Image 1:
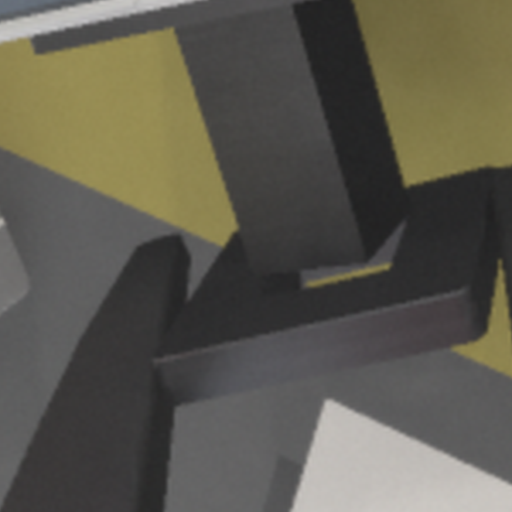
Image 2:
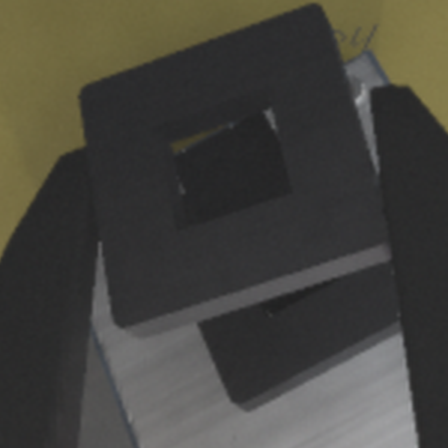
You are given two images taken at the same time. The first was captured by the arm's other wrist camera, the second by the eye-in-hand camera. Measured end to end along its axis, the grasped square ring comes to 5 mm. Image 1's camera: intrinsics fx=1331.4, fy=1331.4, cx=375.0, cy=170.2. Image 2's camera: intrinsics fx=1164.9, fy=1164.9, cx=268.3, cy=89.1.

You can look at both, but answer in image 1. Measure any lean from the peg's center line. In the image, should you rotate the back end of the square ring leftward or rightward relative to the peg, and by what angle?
Leftward, 3°

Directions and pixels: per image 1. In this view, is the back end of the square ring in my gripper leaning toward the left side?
No
